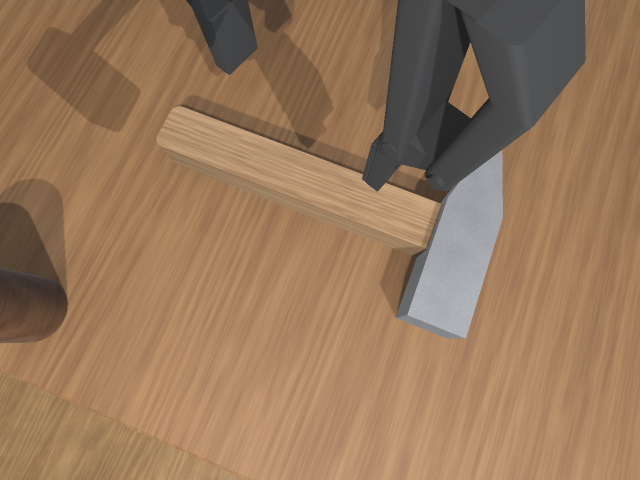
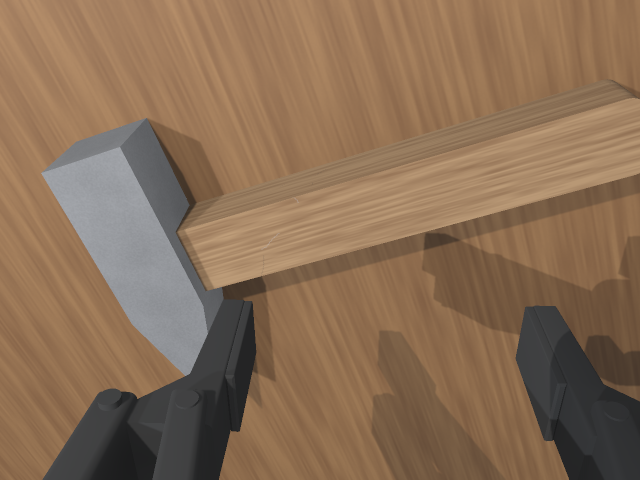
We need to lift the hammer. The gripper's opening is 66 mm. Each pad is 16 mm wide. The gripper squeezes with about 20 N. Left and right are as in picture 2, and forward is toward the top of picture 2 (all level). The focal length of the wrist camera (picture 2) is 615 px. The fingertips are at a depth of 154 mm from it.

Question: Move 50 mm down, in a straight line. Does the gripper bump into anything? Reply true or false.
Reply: false

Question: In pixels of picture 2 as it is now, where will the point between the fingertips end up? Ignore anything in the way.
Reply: [378, 233]

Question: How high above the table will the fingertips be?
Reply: 40 mm

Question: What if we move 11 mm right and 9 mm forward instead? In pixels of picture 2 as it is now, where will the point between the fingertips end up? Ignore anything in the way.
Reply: [433, 300]

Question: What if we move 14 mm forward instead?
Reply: [389, 282]
